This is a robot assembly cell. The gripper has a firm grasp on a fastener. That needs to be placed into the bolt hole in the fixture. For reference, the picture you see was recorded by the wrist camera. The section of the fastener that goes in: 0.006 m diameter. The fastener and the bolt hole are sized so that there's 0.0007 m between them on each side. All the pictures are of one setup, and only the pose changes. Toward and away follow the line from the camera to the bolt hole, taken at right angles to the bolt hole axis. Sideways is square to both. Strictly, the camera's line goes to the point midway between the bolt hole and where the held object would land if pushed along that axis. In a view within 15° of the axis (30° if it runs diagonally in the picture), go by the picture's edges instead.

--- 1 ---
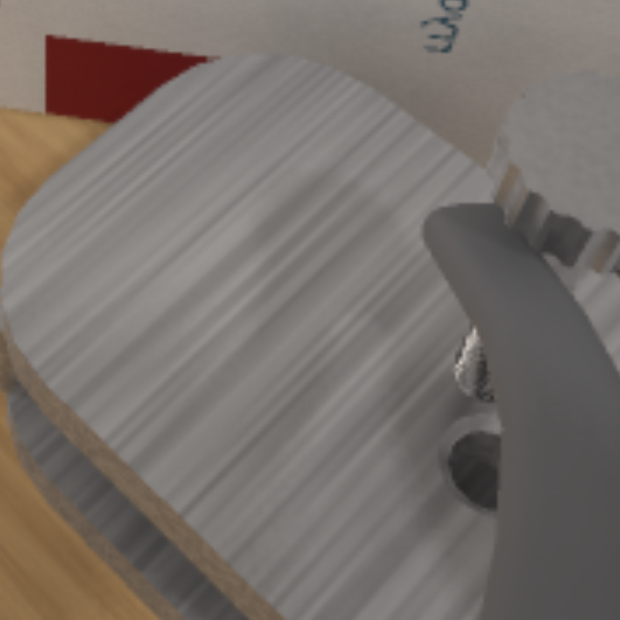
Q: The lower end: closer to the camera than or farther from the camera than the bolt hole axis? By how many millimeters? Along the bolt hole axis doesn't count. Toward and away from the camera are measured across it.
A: 6.0 mm farther
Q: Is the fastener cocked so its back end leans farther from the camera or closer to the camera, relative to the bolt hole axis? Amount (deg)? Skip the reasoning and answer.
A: 1° closer
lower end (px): (484, 373)

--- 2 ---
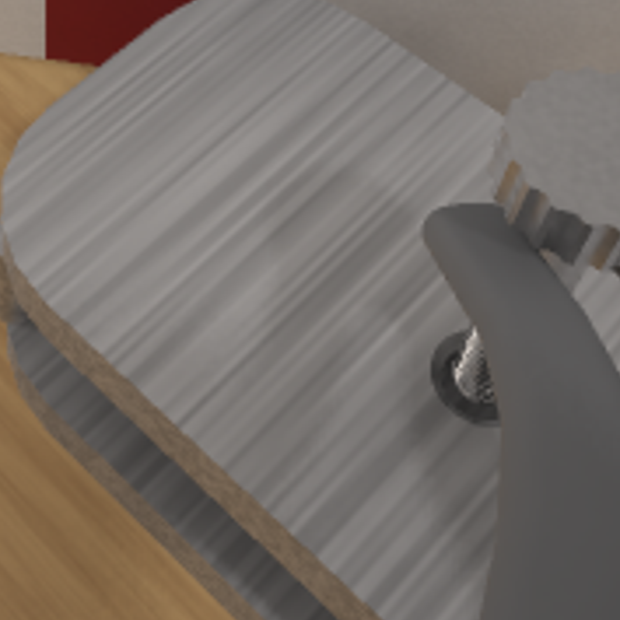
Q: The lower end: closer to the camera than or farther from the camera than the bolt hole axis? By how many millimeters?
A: 0.0 mm
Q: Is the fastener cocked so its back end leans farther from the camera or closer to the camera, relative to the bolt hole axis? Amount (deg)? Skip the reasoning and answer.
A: 0°
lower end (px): (484, 376)

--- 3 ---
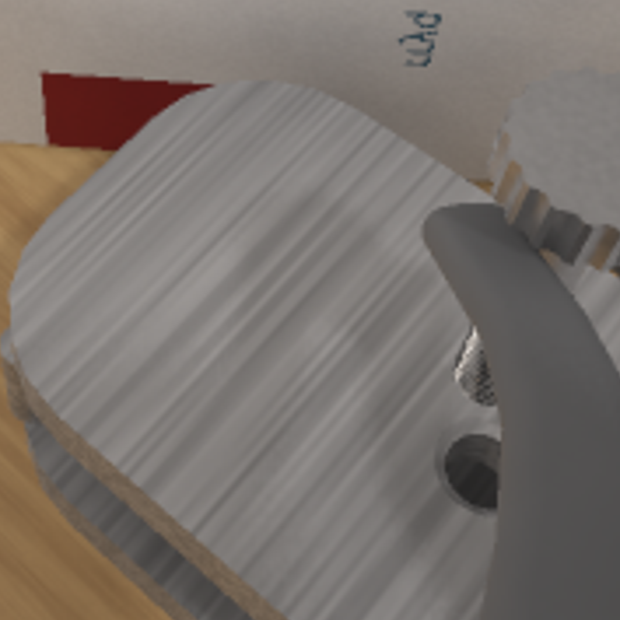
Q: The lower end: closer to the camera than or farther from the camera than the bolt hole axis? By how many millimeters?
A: 3.4 mm farther
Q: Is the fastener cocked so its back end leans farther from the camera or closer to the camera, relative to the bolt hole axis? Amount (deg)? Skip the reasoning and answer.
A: 2° farther
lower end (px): (484, 376)

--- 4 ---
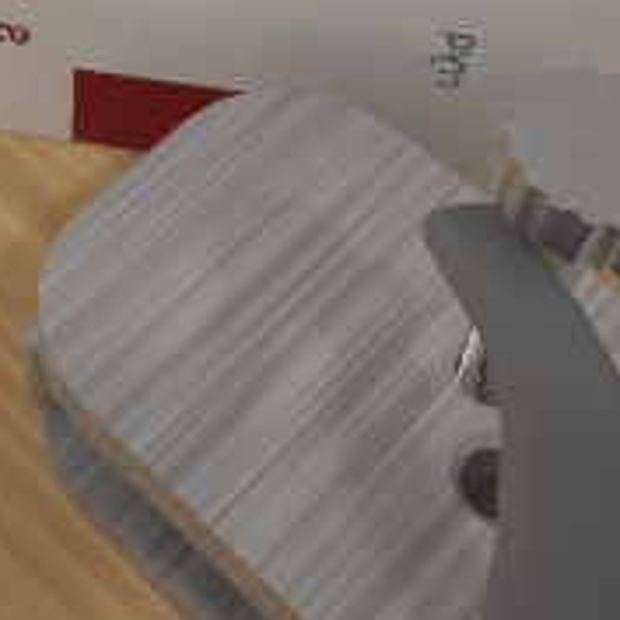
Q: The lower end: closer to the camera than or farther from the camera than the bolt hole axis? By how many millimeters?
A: 1.1 mm farther
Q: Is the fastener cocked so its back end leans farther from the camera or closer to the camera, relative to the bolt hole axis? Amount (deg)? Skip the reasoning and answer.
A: 0°
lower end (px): (484, 378)

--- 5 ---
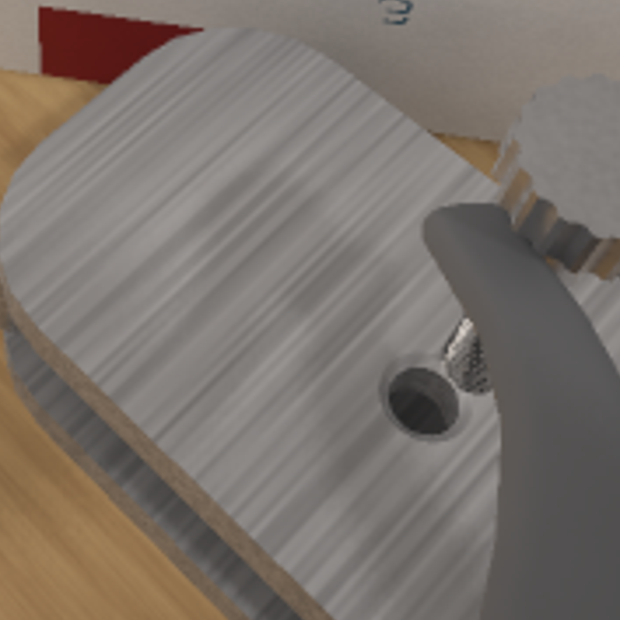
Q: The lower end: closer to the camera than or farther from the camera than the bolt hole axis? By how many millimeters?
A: 3.0 mm closer
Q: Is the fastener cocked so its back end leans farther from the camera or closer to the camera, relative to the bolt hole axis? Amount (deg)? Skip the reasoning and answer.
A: 2° farther
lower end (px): (471, 365)

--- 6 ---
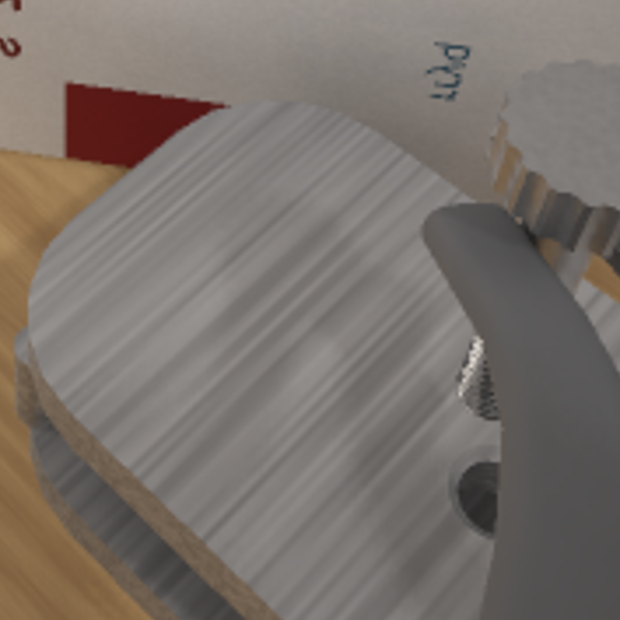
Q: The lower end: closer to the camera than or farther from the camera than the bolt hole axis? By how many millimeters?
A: 2.0 mm farther
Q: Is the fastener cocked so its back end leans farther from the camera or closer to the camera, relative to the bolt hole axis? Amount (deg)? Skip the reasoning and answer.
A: 2° farther
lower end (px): (488, 393)

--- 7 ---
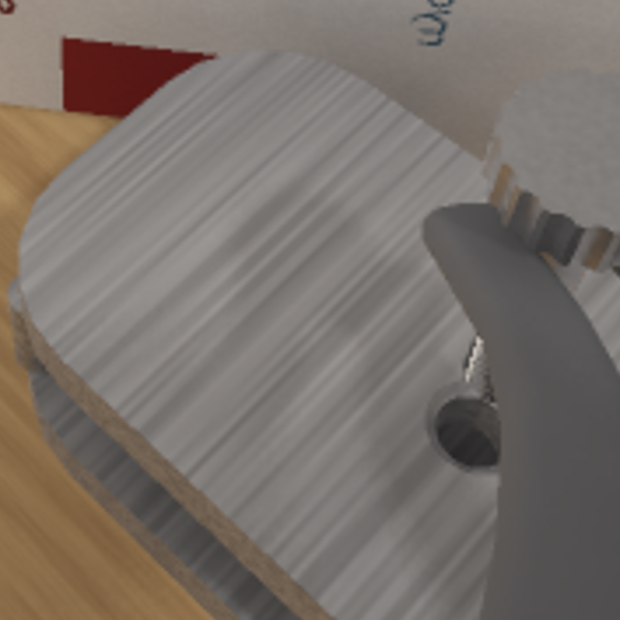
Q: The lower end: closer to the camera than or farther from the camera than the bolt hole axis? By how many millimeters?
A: 0.1 mm farther
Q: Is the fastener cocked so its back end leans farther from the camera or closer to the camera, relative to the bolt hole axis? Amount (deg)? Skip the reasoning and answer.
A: 0°
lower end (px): (495, 376)
